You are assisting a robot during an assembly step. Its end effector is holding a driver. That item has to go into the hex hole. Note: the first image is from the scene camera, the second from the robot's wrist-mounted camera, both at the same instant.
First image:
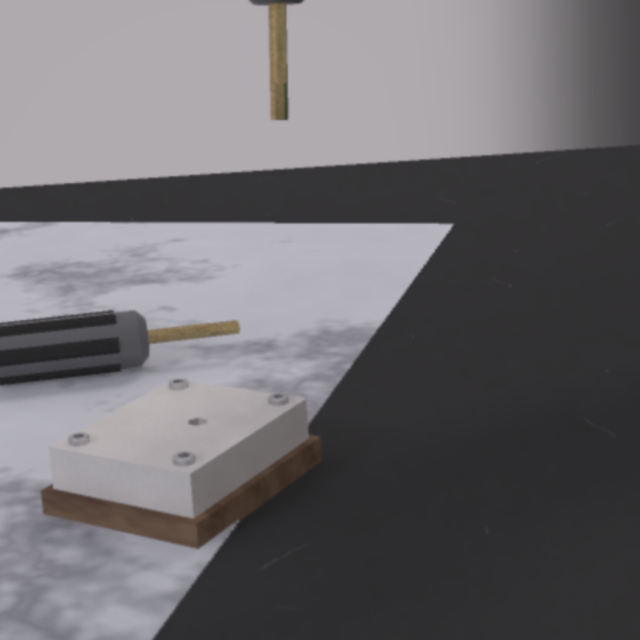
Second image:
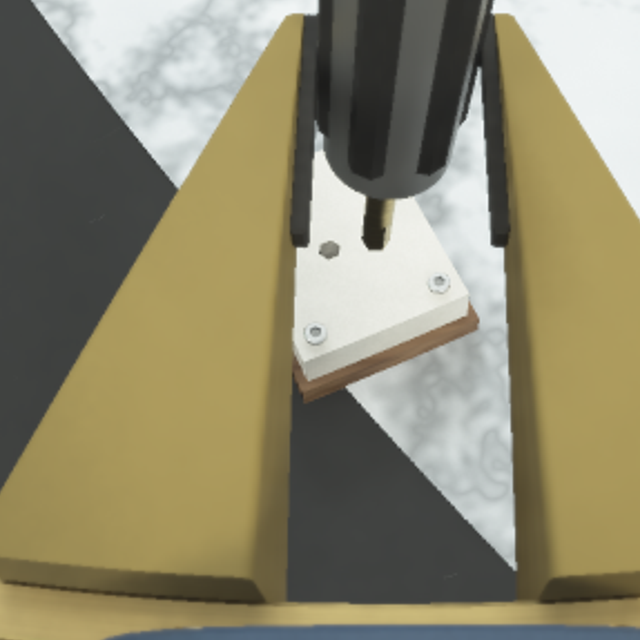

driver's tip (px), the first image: (279,120)
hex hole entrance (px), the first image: (197,421)
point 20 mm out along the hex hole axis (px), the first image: (191,348)
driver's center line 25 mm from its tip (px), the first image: (277,27)
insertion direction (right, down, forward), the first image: [0.07, 0.97, 0.24]
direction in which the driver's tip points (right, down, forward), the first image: [0.03, 0.99, 0.11]
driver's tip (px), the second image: (375,240)
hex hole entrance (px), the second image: (329,249)
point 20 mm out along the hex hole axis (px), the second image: (324,207)
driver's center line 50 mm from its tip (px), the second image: (395,82)
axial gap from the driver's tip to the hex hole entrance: 72.7 mm
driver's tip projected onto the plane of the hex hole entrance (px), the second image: (384,400)
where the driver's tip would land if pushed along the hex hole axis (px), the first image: (295,373)
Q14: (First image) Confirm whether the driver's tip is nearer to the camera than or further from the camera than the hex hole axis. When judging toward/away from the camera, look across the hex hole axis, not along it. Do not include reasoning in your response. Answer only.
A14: further
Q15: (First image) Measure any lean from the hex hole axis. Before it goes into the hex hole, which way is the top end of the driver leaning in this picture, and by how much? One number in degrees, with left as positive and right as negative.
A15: -3°
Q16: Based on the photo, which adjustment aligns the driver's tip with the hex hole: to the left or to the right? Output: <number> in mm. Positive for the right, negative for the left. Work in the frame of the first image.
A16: -27.6
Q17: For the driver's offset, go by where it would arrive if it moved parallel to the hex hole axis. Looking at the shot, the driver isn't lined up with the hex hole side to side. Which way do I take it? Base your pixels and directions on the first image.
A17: Left
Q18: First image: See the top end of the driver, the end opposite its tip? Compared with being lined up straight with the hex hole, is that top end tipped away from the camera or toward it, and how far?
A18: Away from the camera, 7 degrees.
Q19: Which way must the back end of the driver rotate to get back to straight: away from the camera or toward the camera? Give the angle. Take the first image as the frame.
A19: Toward the camera, 7°
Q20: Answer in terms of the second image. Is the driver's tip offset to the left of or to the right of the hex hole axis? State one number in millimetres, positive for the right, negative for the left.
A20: 9.6
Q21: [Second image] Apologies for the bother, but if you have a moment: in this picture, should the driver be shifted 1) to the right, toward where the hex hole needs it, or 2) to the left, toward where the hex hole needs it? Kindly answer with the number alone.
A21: 2
